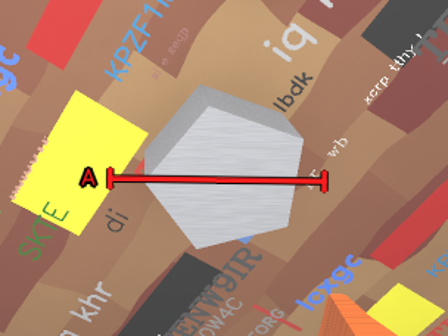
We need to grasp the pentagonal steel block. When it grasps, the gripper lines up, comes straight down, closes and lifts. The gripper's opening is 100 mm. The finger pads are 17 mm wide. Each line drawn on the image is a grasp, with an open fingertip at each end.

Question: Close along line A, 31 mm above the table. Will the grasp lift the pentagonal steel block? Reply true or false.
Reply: true
